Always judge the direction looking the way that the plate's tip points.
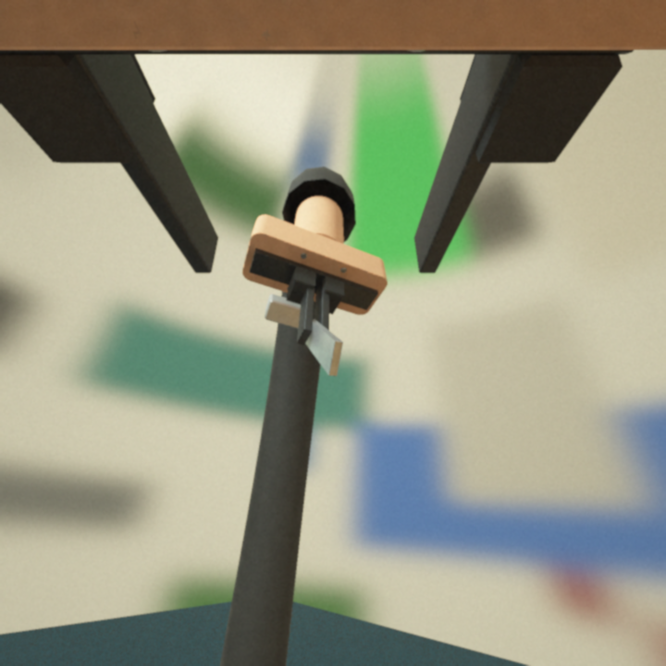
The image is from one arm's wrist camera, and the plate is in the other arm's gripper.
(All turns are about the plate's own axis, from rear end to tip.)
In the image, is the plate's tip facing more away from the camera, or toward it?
Toward
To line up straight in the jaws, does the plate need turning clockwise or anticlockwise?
Anticlockwise
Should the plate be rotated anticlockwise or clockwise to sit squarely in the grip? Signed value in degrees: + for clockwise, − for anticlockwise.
-8.2
